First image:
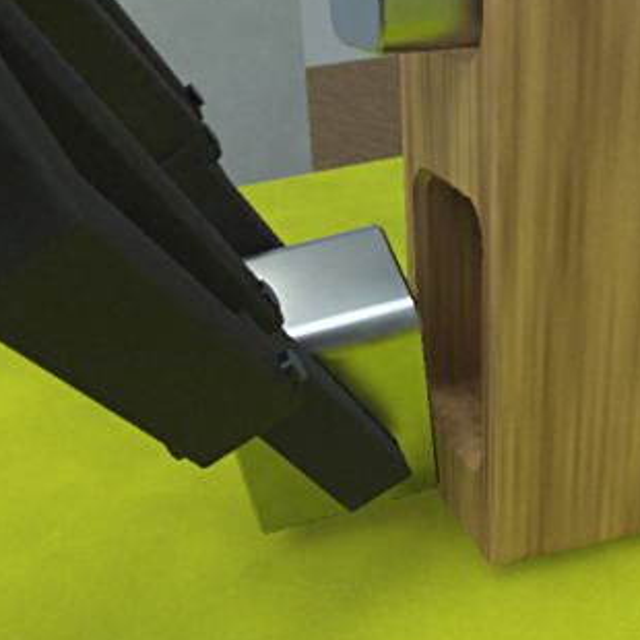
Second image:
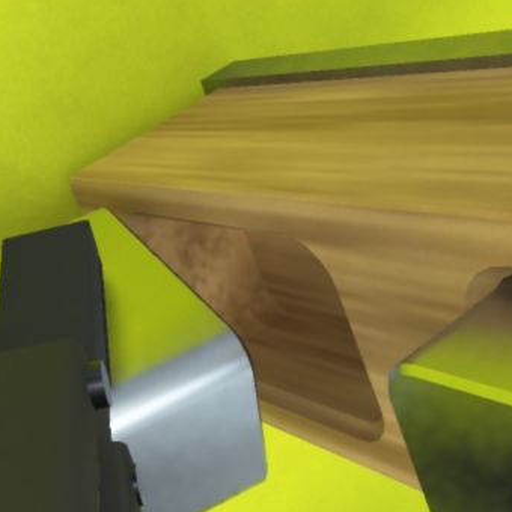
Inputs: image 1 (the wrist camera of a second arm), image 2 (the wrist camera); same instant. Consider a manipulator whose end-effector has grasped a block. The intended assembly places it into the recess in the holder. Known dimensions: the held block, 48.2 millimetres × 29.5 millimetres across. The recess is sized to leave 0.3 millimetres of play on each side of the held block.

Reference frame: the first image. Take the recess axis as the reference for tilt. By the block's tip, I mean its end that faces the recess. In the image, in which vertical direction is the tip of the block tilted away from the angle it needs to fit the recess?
Up
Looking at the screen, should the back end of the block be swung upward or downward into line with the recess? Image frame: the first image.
upward
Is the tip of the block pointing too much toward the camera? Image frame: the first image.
Yes
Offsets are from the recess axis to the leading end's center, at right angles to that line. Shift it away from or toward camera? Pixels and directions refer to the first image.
Toward
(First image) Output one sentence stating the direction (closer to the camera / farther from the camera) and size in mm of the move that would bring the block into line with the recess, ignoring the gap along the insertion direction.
Move it 2.8 mm closer to the camera.
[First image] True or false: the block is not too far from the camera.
False
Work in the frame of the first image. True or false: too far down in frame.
True
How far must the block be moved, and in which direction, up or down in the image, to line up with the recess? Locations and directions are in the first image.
6.3 mm up
